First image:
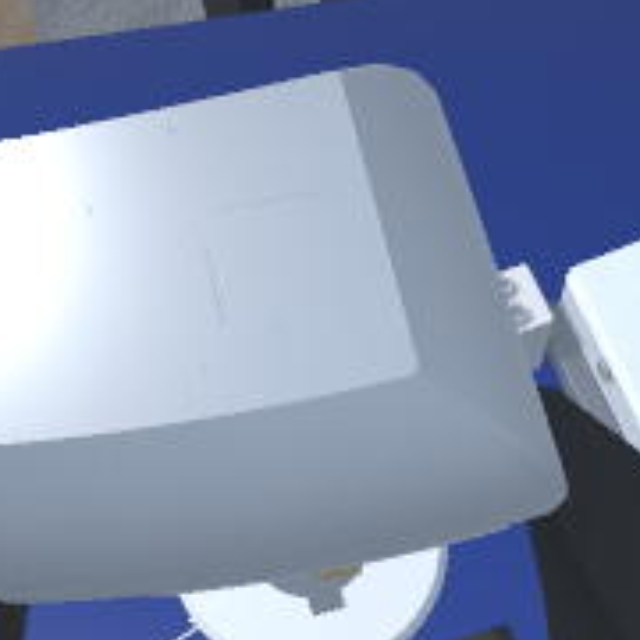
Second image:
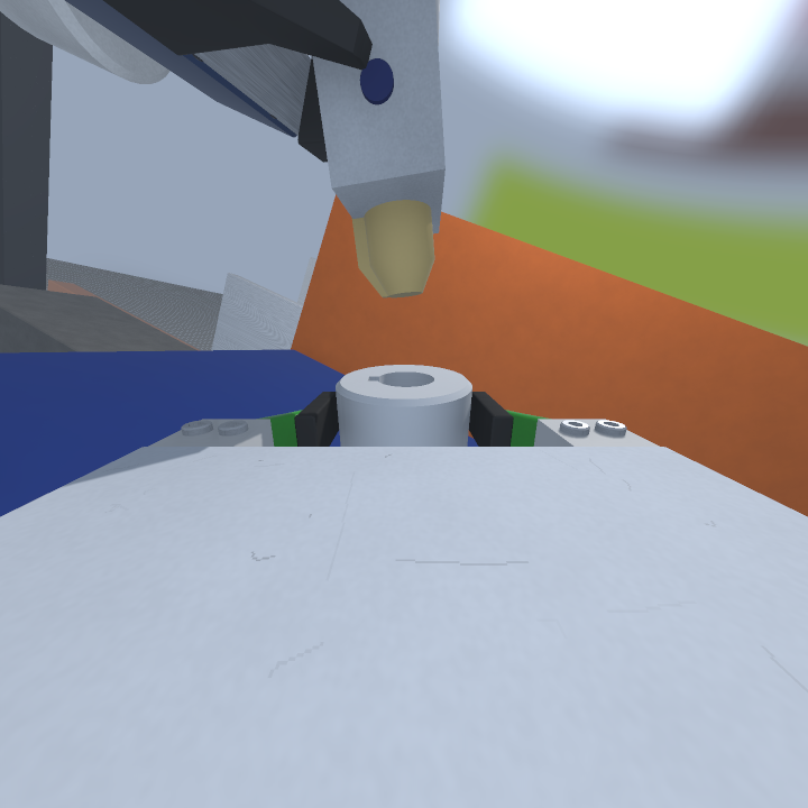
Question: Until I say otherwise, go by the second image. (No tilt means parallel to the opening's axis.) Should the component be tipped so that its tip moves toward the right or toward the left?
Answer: Its tip should move toward the left.
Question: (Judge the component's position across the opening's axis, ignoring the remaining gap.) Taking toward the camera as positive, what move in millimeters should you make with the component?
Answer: -5 mm
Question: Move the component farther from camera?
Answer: Yes
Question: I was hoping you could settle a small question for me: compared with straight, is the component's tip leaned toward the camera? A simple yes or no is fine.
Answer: Yes
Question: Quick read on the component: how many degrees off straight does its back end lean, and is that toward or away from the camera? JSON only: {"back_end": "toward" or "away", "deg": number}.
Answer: {"back_end": "away", "deg": 6}
